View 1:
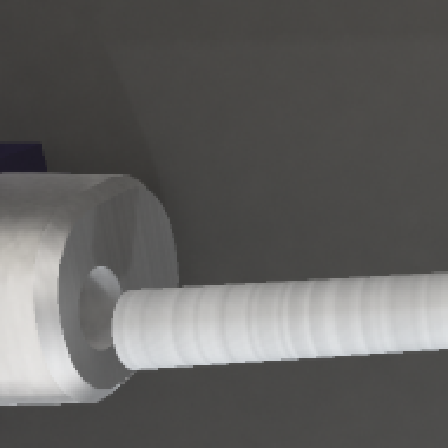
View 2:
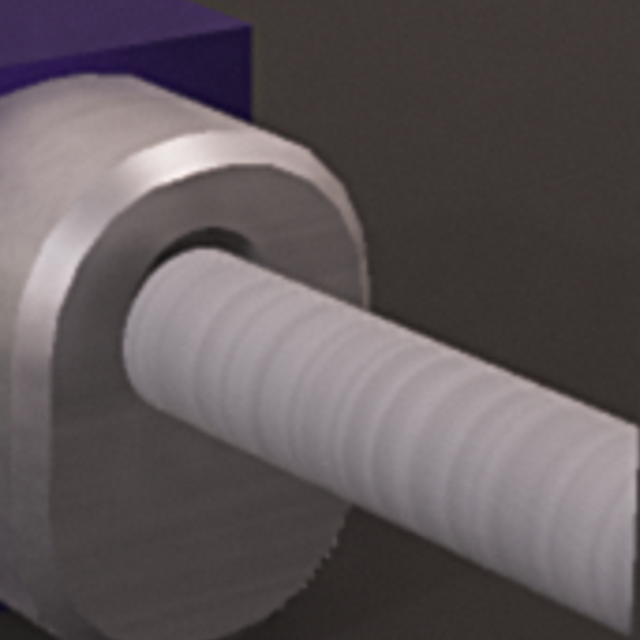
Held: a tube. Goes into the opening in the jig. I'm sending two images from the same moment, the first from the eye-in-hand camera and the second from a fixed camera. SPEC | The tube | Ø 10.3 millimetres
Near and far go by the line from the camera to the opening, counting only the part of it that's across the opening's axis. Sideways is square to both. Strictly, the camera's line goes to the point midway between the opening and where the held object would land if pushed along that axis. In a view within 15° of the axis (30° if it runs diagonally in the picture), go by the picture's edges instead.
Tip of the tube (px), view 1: (133, 329)
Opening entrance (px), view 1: (101, 308)
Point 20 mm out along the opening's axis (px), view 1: (268, 306)
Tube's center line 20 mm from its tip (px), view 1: (296, 319)
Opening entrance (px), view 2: (201, 310)
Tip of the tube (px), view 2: (192, 330)
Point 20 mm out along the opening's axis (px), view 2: (397, 406)
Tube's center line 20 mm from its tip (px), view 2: (405, 427)
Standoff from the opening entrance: 3.3 mm
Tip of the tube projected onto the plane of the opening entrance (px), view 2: (161, 315)
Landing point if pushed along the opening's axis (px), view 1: (105, 330)

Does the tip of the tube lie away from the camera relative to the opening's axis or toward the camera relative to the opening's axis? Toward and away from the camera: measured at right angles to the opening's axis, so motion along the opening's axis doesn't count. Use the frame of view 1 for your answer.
Away

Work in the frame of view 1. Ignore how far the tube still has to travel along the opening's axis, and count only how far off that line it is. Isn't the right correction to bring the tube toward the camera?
Yes

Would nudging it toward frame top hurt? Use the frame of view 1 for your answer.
No

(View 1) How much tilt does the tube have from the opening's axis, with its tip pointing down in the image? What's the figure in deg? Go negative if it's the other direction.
3

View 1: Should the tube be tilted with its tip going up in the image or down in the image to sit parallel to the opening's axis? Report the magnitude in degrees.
3 degrees up

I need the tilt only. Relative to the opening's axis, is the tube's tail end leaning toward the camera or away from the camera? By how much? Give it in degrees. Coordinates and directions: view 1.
1 degree toward

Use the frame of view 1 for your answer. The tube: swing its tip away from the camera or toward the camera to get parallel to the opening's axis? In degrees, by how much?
1 degree toward

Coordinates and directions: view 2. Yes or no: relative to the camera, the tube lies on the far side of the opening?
No

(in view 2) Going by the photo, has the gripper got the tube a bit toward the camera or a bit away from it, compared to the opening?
A bit toward the camera, 2.6 mm.

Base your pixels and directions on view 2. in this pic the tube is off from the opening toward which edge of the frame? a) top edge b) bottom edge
b

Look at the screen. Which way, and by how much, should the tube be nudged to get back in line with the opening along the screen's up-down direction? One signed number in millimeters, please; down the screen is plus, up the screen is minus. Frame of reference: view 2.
-1.4 mm
